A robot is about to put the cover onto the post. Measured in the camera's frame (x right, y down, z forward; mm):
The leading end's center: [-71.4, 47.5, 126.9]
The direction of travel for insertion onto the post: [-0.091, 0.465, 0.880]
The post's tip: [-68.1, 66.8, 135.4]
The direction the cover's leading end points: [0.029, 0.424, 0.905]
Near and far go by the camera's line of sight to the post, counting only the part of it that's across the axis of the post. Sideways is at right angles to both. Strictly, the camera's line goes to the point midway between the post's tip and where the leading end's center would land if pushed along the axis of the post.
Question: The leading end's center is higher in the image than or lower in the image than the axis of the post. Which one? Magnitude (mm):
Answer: higher, 11.9 mm

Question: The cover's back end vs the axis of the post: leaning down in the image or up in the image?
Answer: down

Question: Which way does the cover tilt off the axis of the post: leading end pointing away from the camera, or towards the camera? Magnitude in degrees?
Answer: towards, 6°

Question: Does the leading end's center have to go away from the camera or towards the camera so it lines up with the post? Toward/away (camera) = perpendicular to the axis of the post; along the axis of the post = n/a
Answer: towards
